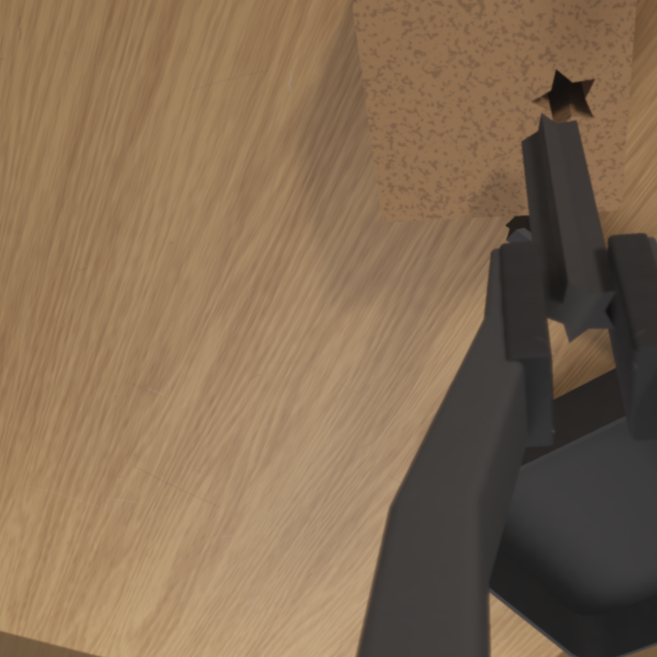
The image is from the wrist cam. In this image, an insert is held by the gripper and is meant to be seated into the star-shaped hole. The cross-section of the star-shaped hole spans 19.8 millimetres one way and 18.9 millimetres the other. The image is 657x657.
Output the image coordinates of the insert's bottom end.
(551, 138)

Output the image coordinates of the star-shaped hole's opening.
(566, 99)

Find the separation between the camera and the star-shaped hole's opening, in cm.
26.4 cm

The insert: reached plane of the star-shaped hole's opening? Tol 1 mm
no

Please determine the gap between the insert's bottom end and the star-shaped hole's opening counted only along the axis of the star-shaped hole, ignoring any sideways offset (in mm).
17 mm

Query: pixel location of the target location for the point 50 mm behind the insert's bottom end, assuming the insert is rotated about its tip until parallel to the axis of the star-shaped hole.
(568, 234)

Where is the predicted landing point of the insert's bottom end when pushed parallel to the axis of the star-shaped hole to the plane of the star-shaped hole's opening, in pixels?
(547, 113)

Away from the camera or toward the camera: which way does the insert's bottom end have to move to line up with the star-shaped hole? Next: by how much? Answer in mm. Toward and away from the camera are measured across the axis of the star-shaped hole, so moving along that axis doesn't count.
toward, 3 mm

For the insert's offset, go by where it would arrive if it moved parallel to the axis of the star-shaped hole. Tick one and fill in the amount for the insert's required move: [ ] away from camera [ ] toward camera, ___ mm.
Toward camera, 3 mm

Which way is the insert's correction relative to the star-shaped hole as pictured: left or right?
Right

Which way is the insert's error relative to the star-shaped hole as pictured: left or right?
Left
